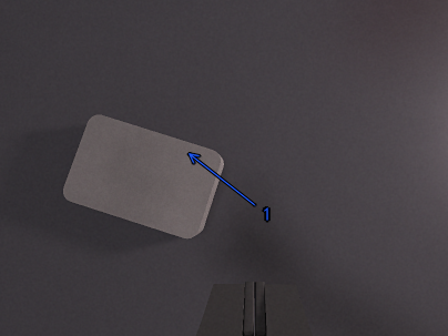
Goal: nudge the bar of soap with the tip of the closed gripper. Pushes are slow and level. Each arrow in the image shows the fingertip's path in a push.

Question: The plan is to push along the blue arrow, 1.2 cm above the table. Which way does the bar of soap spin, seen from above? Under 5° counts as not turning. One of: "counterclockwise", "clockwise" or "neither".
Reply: counterclockwise
